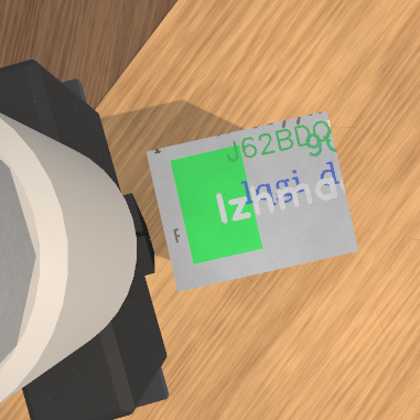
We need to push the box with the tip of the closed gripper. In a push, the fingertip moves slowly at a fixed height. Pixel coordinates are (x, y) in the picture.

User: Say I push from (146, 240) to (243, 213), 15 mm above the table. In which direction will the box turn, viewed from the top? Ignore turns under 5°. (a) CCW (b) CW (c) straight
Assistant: c

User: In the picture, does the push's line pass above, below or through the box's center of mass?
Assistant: Through it

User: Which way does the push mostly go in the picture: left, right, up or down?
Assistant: right
